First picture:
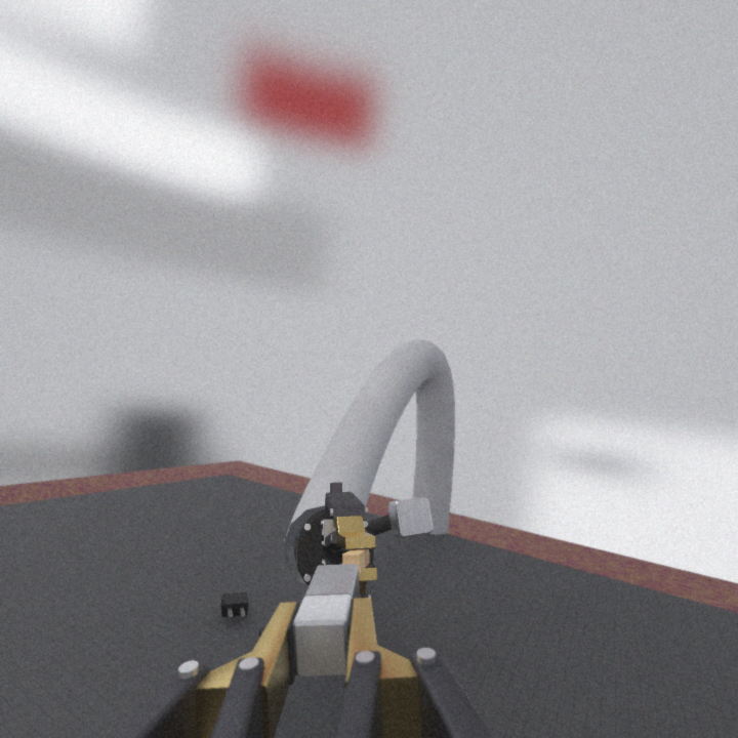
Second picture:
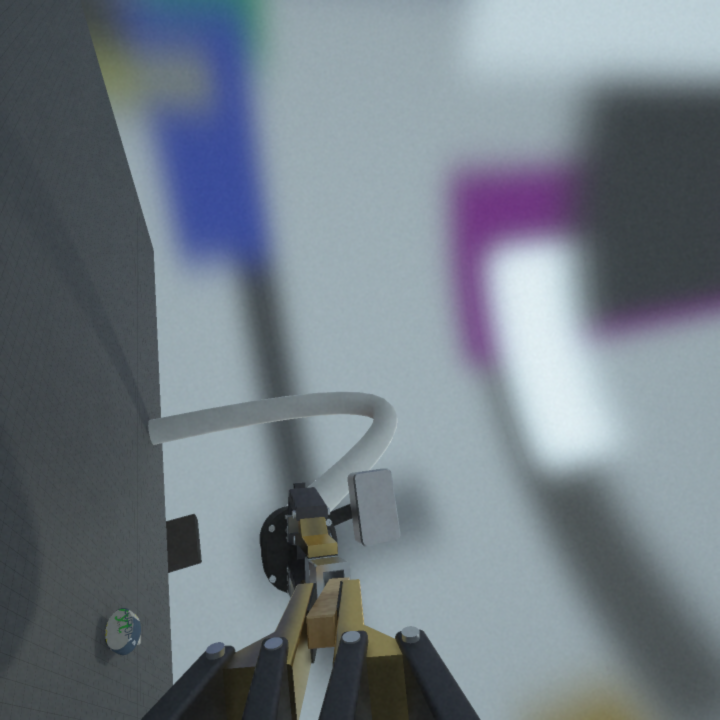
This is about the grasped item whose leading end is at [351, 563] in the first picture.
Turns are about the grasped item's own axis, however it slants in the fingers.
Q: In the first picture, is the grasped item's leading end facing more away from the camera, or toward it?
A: toward
